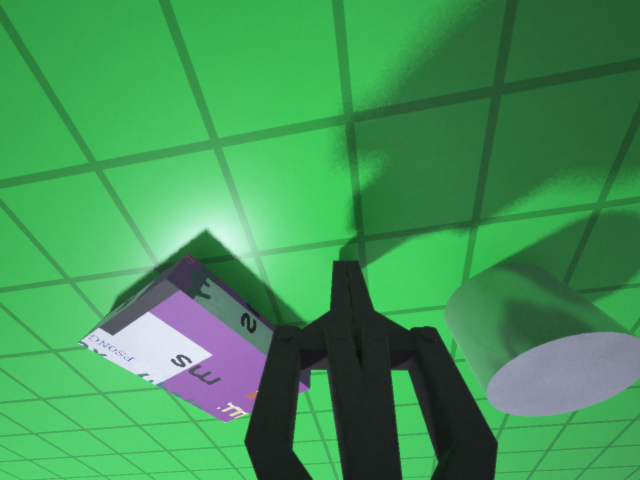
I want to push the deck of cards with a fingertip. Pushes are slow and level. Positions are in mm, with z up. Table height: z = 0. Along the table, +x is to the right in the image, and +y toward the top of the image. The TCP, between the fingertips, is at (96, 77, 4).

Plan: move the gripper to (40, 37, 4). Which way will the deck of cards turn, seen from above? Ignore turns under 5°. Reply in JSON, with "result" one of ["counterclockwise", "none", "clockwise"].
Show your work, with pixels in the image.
The push goes from (345, 270) to (232, 332).
In the image, it goes mostly left.
The center of mass is at (210, 351). Projected to the push's height, it's at (213, 343).
The push's line passes through the center of mass.
Pushing left, through the center of mass, slides it with almost no turn.
Answer: {"result": "none"}
